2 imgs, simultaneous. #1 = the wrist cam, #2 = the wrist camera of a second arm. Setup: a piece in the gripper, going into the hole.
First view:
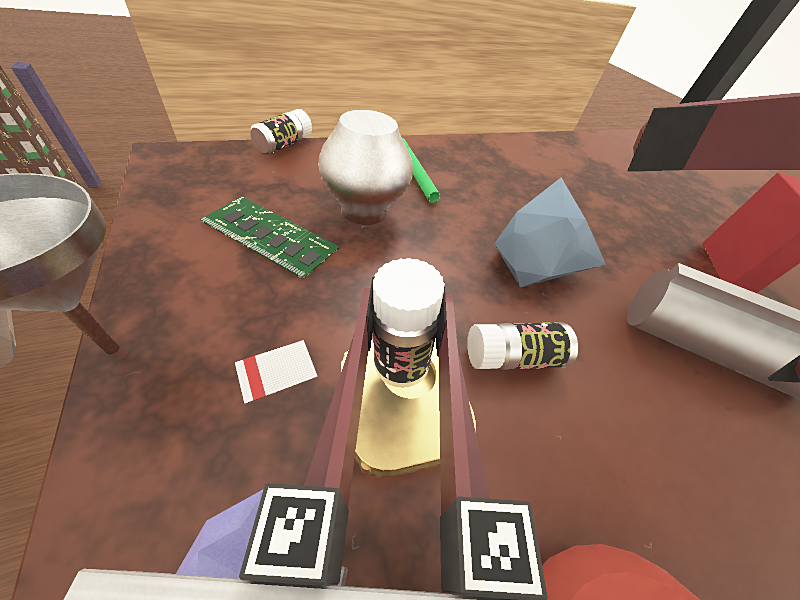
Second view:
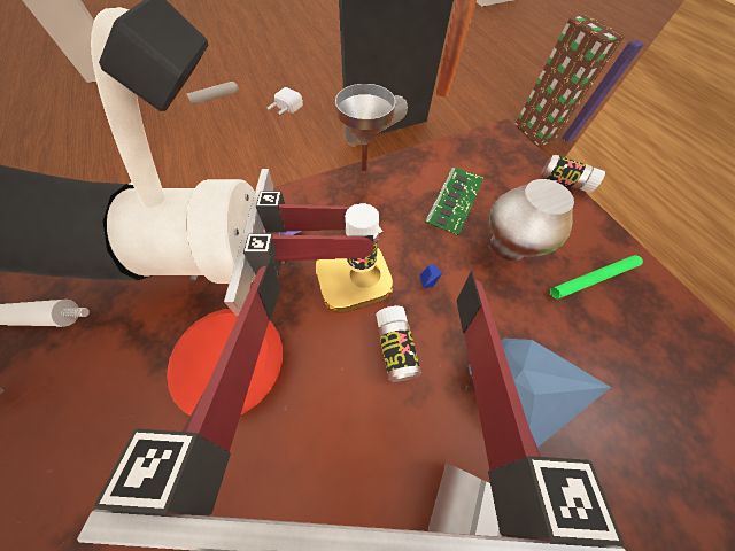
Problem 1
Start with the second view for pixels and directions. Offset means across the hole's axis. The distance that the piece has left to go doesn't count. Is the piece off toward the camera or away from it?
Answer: away
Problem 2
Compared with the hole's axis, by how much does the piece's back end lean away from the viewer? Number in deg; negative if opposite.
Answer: 5
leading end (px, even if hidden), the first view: (401, 364)
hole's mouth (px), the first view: (409, 371)
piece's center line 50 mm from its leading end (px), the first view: (407, 293)
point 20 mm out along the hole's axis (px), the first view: (415, 351)
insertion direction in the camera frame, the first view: [-0.13, 0.64, 0.76]
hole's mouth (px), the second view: (365, 274)
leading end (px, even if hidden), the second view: (361, 261)
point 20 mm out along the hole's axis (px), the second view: (365, 262)
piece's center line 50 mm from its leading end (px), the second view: (362, 220)
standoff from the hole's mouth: 12.4 mm
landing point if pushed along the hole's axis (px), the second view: (361, 268)
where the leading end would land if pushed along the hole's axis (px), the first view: (398, 376)
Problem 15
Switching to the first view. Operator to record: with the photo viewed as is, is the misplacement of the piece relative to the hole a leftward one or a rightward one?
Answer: Leftward
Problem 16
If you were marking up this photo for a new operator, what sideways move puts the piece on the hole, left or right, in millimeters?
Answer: Right, 4.6 mm
